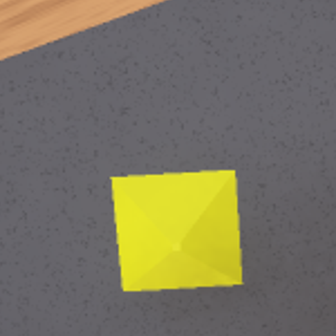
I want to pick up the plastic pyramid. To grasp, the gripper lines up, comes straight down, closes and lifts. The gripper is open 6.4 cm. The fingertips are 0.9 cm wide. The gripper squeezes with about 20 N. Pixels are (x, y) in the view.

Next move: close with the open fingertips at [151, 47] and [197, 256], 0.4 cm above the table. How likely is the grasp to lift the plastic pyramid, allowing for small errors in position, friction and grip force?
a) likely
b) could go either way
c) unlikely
c
